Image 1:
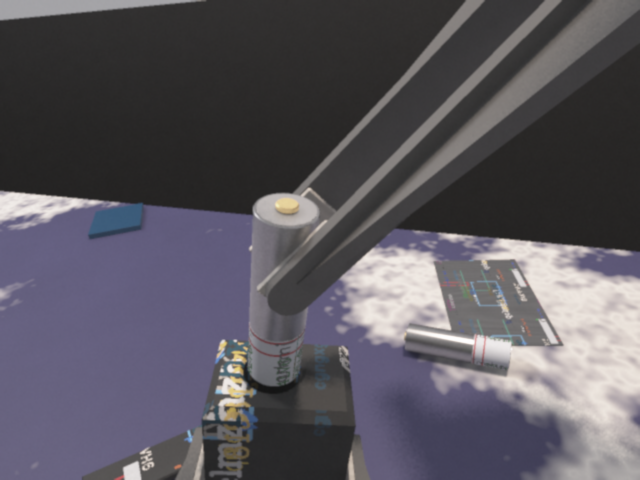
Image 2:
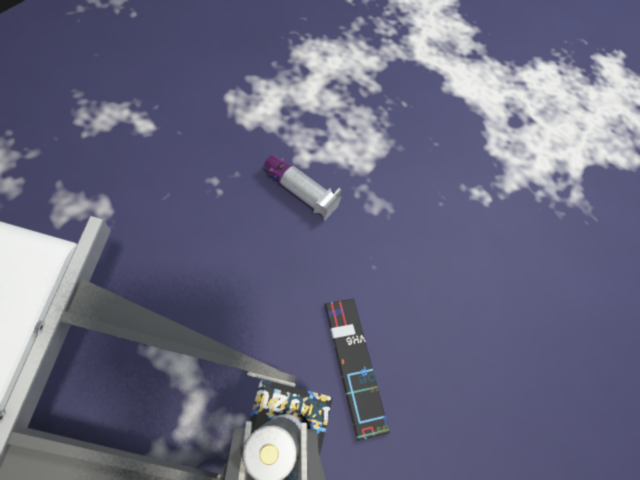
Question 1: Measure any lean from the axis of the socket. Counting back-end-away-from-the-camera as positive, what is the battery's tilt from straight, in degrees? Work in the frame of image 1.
-5 degrees

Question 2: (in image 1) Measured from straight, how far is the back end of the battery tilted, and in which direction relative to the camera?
5°, toward the camera

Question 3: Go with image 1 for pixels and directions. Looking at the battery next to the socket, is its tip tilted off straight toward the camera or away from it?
Its tip is tilted off away from the camera.

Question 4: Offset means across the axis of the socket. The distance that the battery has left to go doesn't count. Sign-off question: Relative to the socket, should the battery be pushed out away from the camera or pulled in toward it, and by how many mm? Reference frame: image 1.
Out away from the camera, 2.2 mm

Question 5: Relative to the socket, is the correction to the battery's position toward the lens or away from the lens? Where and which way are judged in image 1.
Away from the lens
